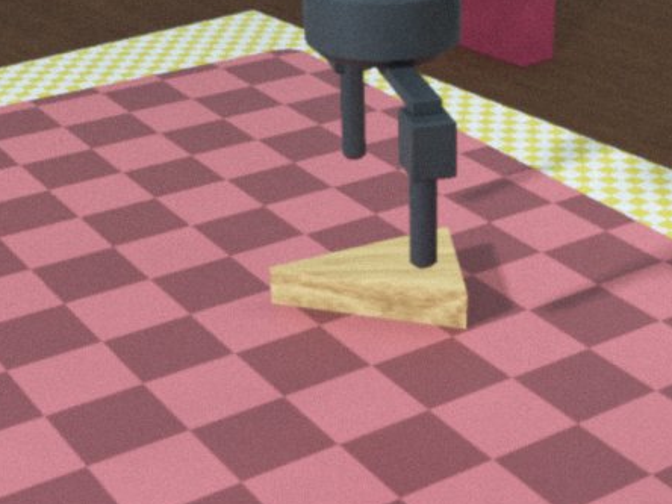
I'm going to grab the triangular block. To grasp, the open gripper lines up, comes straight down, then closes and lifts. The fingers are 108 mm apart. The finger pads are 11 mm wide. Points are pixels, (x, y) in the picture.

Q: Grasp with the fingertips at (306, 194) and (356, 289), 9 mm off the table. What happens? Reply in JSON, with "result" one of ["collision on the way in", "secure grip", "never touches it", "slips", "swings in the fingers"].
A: {"result": "collision on the way in"}
